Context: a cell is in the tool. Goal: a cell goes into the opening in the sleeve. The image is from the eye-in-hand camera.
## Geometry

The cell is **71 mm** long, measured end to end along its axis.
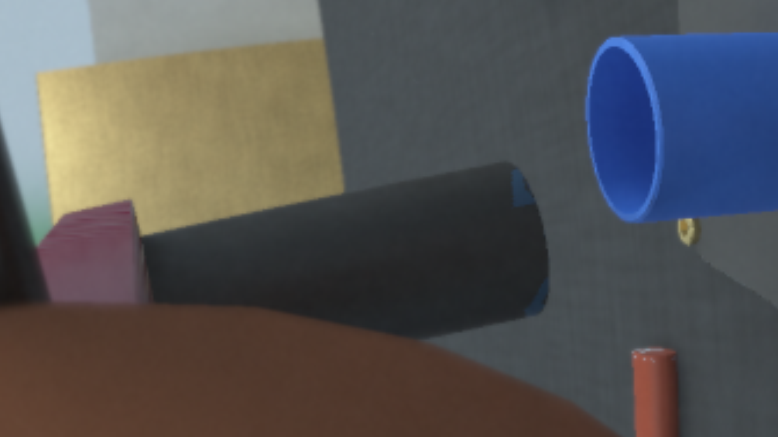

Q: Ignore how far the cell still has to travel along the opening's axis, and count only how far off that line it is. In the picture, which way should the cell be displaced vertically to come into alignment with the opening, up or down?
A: Up

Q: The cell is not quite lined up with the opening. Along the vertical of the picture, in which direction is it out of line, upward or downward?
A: Downward

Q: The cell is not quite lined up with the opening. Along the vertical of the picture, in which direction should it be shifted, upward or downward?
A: Upward

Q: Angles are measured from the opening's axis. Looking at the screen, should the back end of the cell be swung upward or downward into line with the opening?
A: upward

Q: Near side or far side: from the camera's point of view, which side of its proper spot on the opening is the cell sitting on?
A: Far side

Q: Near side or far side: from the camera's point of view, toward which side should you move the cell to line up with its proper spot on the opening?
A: Near side
